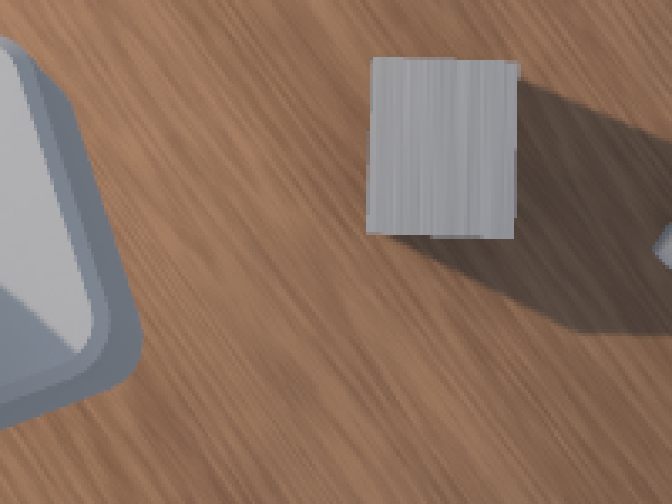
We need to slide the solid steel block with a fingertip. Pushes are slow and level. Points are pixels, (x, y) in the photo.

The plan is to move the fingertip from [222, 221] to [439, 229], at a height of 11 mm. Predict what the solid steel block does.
It slides, and turns counterclockwise by about 40° (seen from above).
